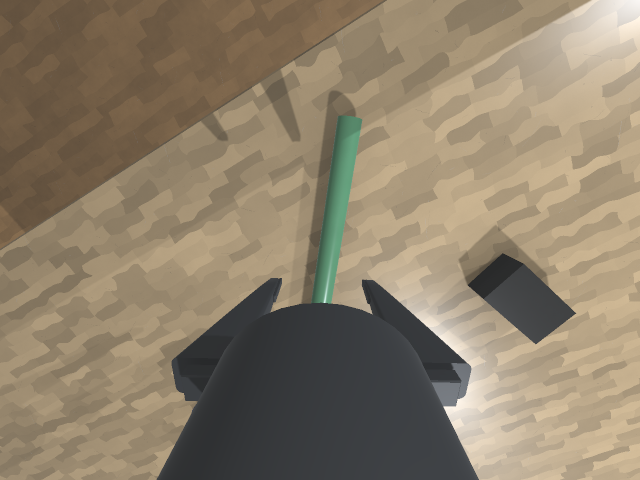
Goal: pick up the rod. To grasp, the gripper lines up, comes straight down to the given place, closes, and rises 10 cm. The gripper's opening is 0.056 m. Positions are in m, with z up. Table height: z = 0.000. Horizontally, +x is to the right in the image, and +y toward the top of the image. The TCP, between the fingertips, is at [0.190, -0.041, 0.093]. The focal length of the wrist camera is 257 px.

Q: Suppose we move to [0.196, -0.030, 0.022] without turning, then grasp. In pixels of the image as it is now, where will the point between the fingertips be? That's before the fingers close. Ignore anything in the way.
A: [329, 238]

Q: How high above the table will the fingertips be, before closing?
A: 0.022 m

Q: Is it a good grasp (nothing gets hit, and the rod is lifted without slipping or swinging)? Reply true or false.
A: false
